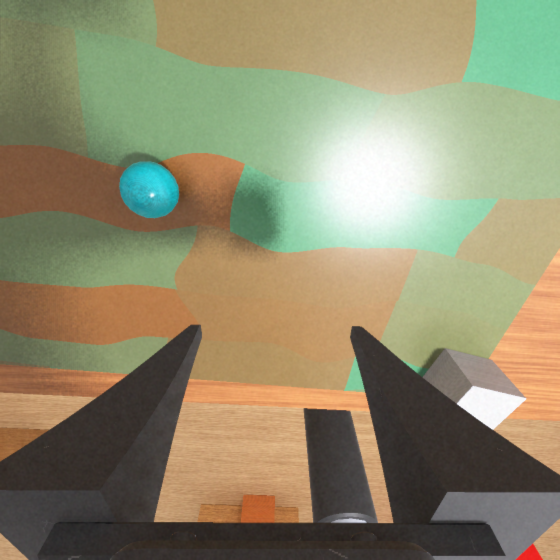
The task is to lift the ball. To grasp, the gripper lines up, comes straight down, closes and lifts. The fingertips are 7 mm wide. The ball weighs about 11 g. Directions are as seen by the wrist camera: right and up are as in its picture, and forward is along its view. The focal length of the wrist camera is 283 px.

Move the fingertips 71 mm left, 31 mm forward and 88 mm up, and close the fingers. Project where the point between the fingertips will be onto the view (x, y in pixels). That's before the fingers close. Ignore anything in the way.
[150, 163]

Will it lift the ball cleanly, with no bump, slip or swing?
No.

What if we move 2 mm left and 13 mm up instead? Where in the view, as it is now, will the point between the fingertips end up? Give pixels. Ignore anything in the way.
[271, 300]

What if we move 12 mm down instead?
[276, 357]

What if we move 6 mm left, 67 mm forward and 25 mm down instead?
[269, 348]

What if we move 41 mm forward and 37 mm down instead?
[277, 380]

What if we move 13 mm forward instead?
[276, 325]

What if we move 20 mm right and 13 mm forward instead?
[317, 325]

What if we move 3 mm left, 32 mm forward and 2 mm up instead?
[272, 317]

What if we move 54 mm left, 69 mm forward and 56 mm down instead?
[199, 394]
